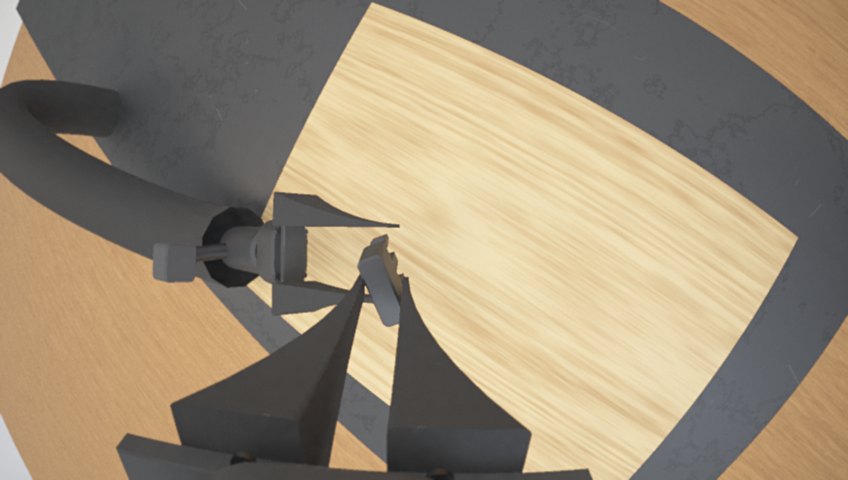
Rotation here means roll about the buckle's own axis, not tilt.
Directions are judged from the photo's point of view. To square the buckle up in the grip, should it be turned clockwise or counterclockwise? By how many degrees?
23.6° clockwise
